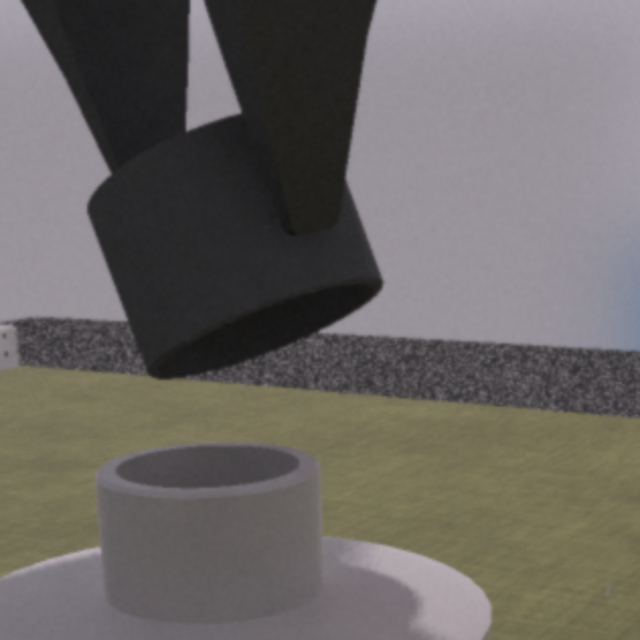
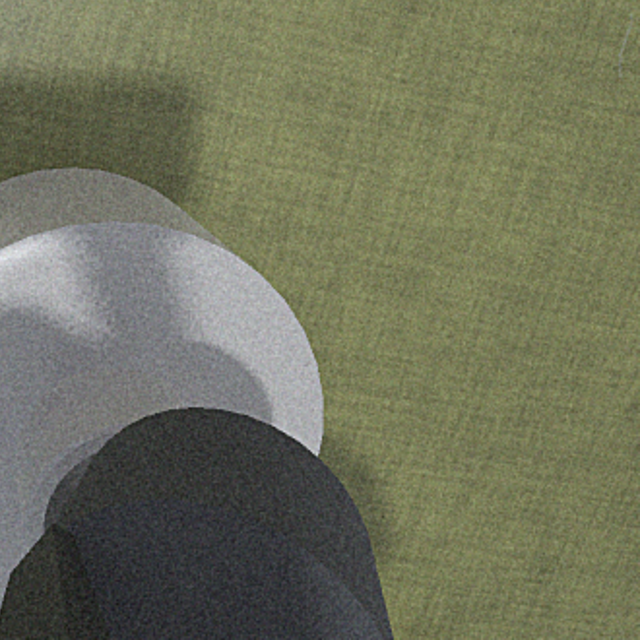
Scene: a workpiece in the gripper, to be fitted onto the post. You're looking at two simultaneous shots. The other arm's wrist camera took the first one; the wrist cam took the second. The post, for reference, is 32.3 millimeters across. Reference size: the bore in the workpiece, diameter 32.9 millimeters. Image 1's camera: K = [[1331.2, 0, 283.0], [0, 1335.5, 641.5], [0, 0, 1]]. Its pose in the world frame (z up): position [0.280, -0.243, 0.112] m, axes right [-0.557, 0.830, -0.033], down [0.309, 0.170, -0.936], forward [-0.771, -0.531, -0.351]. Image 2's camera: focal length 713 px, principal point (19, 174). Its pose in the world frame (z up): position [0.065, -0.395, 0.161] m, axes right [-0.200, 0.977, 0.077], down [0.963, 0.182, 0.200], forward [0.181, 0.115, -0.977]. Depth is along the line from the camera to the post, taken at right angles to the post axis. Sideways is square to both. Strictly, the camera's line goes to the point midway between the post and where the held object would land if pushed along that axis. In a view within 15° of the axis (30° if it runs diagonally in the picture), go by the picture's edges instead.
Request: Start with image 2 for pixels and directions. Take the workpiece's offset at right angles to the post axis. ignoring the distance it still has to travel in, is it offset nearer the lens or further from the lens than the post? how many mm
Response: nearer the lens, 6.4 mm
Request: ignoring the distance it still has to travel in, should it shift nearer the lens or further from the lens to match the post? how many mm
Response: further from the lens, 6.4 mm
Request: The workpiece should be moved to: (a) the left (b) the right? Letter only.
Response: a
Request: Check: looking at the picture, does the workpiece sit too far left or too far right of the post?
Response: Too far right
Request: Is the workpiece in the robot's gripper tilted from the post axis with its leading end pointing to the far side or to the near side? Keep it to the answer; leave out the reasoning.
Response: far side
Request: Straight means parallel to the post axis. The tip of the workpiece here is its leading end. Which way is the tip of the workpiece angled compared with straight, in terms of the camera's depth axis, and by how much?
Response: Away from the camera, 18°
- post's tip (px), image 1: (207, 465)
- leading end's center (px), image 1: (266, 332)
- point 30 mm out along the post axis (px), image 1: (196, 246)
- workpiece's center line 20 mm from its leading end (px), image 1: (216, 198)
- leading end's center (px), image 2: (213, 550)
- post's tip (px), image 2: (131, 523)
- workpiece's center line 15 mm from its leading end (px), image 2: (202, 629)
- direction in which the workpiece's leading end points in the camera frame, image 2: [0.34, -0.04, 0.94]
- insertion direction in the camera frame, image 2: [-0.08, -0.20, 0.98]
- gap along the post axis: 17.6 mm
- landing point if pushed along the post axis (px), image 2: (172, 465)
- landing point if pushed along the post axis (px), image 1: (270, 453)
